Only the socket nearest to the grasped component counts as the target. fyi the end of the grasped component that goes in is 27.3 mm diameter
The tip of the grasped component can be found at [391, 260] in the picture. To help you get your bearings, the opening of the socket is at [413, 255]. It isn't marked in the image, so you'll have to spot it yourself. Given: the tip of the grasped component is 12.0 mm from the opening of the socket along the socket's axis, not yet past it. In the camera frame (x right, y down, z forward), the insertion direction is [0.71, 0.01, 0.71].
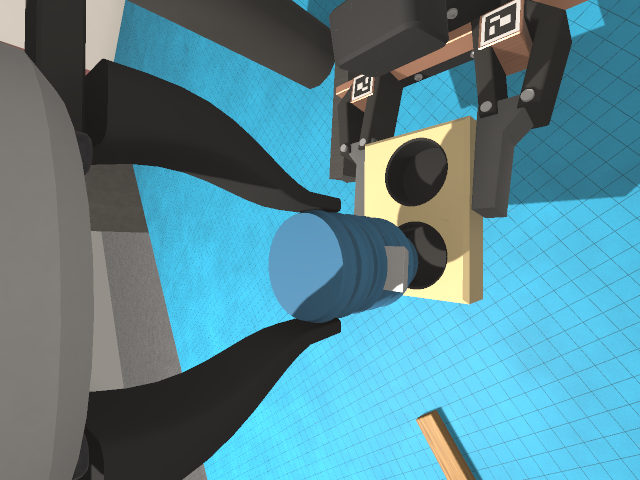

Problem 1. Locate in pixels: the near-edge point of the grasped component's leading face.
[418, 259]
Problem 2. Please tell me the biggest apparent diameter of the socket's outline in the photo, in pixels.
64
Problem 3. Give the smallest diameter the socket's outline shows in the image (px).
59
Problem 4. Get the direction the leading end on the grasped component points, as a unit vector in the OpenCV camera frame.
[0.68, 0.01, 0.73]
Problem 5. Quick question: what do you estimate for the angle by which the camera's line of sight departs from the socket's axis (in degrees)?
28
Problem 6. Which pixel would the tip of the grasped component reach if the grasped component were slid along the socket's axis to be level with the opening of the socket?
[405, 260]
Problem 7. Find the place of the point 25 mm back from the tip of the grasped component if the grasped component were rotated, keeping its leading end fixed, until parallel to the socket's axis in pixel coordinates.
[358, 262]
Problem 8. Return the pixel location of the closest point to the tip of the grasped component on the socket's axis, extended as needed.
[400, 255]
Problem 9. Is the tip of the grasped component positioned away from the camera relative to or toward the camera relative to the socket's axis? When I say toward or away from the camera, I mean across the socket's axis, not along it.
Away
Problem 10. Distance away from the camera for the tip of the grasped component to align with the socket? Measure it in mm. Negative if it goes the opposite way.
-5
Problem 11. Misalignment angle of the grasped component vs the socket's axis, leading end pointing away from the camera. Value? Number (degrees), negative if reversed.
2
